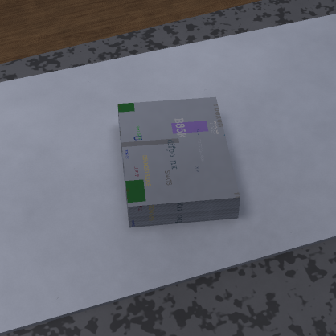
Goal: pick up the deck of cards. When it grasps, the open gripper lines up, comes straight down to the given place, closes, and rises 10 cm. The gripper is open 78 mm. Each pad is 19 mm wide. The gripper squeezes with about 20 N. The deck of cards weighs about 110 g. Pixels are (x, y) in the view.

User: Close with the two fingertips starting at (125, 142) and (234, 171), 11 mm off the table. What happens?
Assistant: A finger hits the deck of cards on the way in.
